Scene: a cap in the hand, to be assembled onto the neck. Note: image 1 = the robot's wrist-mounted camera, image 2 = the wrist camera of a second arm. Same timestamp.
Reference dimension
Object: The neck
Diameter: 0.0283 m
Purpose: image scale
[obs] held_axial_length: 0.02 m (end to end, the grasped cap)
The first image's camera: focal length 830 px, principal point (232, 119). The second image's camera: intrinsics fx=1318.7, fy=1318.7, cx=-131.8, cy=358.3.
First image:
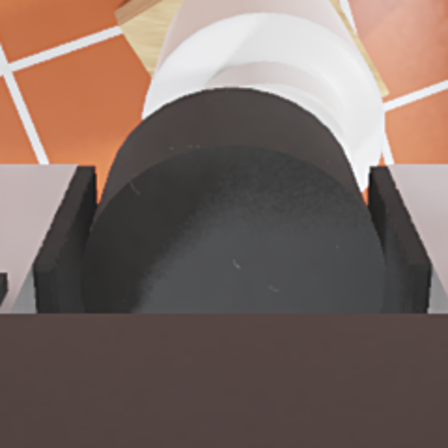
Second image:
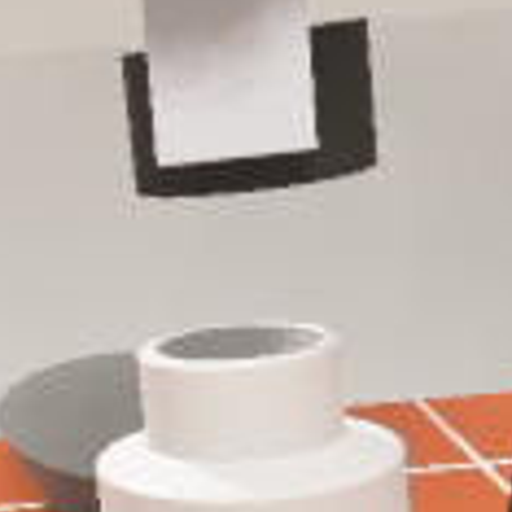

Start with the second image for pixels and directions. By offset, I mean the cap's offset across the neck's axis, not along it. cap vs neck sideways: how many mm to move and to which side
4.4 mm, left
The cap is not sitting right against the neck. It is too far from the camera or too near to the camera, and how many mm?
Too far from the camera, by 5.6 mm.
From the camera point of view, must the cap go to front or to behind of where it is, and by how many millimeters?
To front, 5.6 mm
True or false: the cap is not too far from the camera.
False
